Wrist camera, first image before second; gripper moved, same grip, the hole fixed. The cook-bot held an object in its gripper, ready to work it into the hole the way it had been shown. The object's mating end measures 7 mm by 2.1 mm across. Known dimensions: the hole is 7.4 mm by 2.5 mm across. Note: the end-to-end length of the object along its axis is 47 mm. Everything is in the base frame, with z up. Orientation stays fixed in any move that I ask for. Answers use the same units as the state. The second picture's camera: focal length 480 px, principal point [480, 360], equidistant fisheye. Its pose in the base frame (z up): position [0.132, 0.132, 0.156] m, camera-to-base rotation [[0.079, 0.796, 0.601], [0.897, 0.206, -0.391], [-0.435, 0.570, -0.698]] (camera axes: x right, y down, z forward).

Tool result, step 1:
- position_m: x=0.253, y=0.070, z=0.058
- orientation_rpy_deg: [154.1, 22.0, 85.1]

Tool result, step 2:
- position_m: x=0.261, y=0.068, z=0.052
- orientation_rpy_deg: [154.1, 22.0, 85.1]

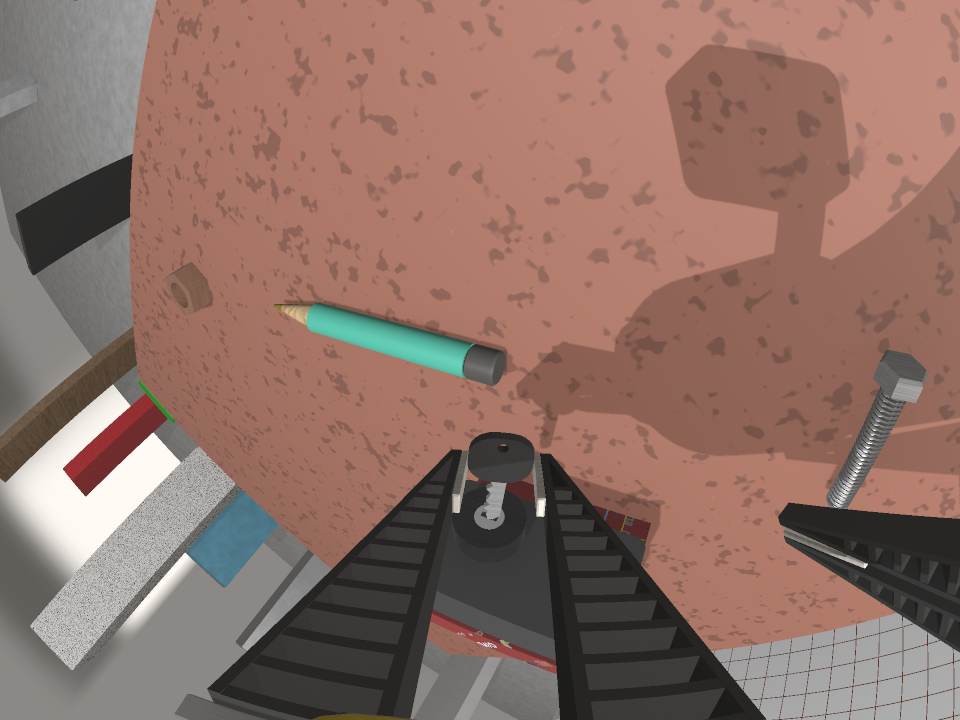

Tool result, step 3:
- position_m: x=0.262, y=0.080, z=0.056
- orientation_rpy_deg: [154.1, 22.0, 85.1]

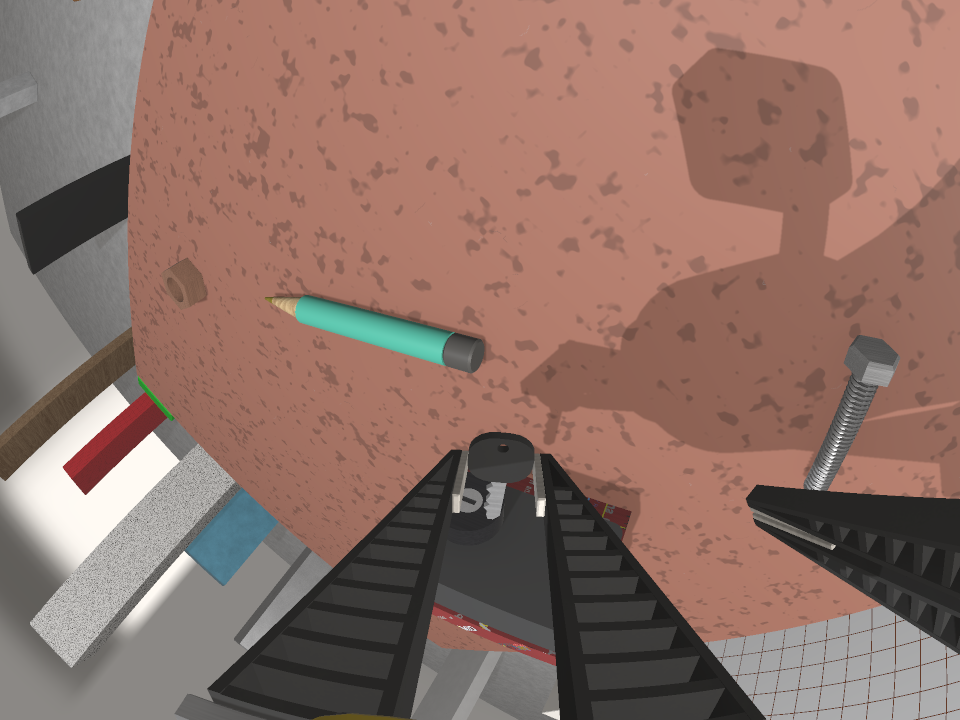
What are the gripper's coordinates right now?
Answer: x=0.262, y=0.080, z=0.056
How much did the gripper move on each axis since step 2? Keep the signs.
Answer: x=0.001, y=0.012, z=0.004
